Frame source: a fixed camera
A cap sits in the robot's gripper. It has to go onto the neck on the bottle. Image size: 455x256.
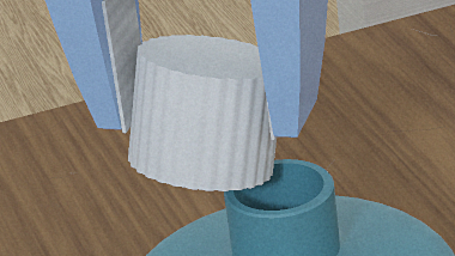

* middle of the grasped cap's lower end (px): (200, 164)
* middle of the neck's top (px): (278, 186)
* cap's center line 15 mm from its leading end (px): (208, 86)
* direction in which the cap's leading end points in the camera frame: [-0.14, 0.92, 0.38]
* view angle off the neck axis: 59 degrees
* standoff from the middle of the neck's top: 3.9 mm
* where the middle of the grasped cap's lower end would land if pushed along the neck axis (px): (203, 183)
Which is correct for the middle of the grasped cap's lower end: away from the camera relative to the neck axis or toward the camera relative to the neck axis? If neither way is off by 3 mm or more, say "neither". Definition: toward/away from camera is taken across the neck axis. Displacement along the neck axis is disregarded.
away
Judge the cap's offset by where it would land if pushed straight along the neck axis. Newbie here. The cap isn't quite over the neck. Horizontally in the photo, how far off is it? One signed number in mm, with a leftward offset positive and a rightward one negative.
+13.4 mm
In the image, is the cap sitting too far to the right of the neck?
No
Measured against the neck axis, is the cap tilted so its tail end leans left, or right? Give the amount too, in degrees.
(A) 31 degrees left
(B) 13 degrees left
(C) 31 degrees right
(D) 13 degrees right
D
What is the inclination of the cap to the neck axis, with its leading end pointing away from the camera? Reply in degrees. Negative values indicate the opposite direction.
-10
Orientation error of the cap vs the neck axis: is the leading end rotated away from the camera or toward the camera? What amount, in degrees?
10 degrees toward
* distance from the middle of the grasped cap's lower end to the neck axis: 14.2 mm
